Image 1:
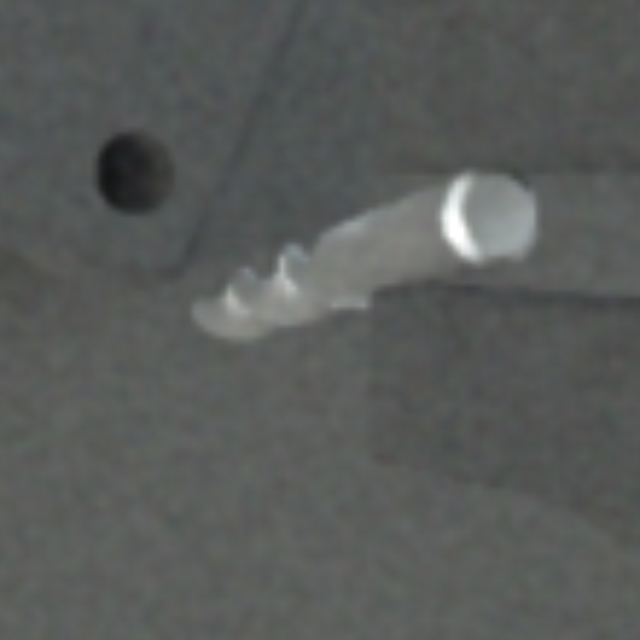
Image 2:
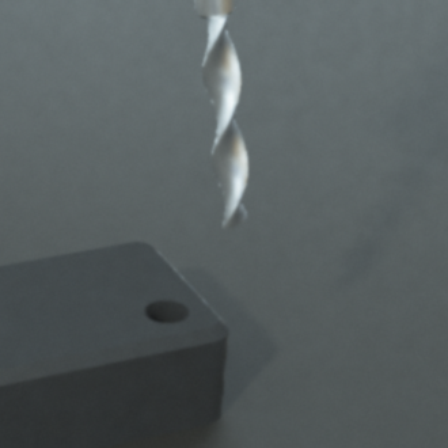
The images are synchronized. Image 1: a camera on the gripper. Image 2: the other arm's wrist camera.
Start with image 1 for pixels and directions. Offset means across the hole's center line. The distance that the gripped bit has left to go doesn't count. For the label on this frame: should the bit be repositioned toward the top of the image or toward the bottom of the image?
Top

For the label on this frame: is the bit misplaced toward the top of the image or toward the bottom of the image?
Bottom

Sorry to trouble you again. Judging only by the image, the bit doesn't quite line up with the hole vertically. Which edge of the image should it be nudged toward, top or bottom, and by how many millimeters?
Top, 11.9 mm

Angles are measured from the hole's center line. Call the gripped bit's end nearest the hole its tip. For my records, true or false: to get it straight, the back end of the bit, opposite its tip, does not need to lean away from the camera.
False

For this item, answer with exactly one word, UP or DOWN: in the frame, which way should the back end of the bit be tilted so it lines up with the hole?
DOWN

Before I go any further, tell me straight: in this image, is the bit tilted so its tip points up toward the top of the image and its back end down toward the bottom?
No

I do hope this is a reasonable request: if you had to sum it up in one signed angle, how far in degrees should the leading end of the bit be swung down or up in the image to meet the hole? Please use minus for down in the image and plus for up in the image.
+6.1°
